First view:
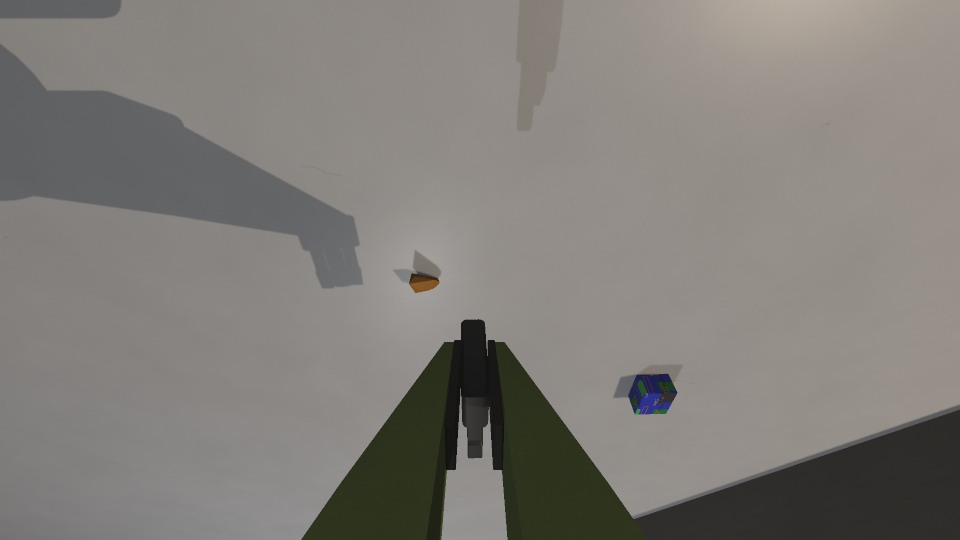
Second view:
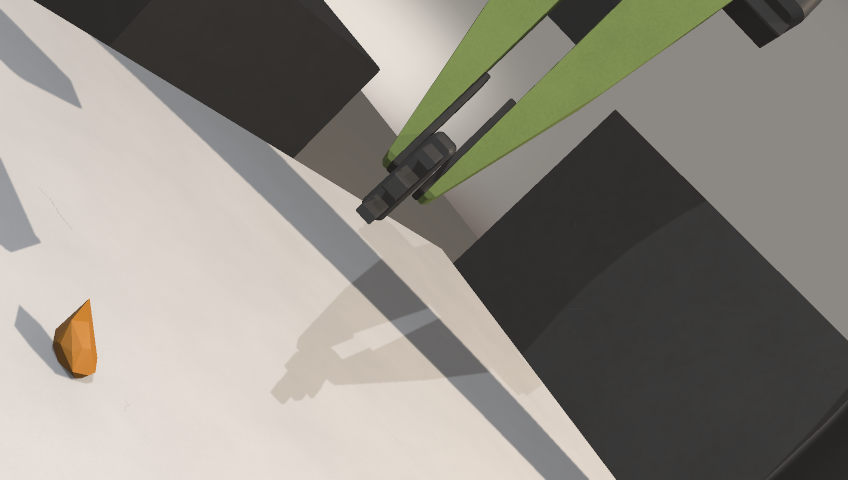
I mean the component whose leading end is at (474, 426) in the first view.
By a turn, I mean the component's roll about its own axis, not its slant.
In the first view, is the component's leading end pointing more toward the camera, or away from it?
away
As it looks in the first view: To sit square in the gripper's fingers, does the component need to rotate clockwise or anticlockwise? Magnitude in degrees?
2 degrees clockwise
